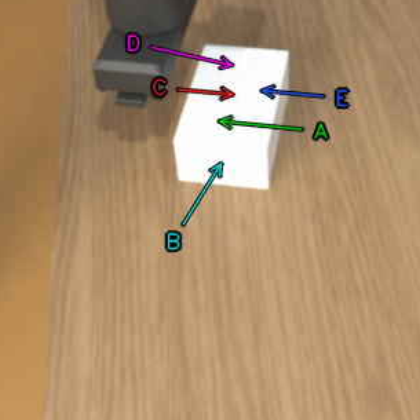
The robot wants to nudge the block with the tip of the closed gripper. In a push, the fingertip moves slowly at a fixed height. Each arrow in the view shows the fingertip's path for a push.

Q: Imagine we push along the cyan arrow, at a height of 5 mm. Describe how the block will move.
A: It slides along with almost no turn.
